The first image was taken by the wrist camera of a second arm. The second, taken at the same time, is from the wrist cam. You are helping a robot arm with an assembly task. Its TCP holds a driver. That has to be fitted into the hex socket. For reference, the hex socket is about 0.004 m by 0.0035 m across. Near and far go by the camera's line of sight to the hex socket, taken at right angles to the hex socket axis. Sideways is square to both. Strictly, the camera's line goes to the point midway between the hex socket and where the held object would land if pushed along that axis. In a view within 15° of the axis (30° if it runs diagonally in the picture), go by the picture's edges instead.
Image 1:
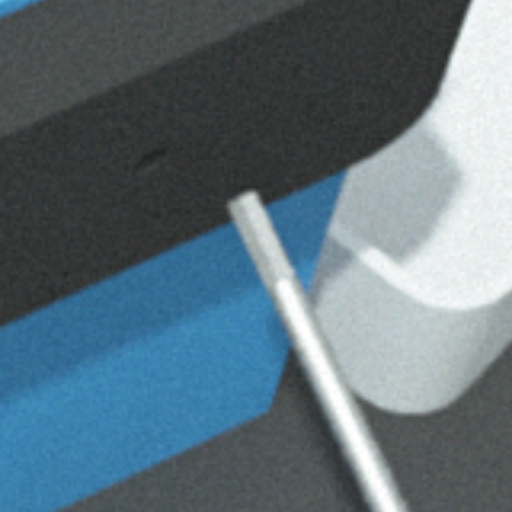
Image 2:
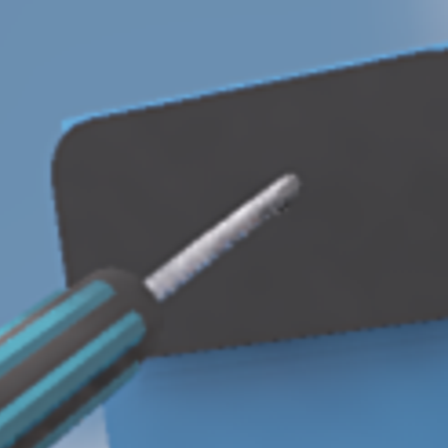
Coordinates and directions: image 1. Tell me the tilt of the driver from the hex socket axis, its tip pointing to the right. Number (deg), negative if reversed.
6.7
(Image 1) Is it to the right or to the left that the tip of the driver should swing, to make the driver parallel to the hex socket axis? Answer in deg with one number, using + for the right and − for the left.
-6.7
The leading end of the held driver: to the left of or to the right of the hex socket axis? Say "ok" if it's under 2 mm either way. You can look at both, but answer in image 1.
right
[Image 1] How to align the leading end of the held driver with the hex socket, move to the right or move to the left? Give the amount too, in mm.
left, 6 mm
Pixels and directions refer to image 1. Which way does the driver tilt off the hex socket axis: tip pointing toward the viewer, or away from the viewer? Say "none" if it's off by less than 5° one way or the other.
toward
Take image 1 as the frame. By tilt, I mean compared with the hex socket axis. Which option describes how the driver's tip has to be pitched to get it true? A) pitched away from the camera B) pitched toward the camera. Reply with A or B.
A
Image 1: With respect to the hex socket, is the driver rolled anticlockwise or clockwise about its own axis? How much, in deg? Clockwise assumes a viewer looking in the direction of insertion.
Unclear from this view: probably between 20.0° clockwise and 22.0° anticlockwise. I'd look again from closer, or from another side.
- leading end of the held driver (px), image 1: (241, 197)
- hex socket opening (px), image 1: (150, 162)
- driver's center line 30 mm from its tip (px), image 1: (364, 456)
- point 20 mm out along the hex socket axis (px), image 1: (245, 313)
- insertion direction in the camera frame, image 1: [-0.45, -0.83, 0.31]
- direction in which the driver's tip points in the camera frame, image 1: [-0.42, -0.91, 0.04]
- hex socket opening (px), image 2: (278, 200)
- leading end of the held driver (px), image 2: (292, 184)
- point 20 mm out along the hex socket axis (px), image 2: (232, 195)
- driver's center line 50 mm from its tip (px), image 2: (175, 273)
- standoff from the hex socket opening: 8 mm
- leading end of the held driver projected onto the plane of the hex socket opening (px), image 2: (310, 187)
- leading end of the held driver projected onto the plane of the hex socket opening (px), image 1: (201, 134)
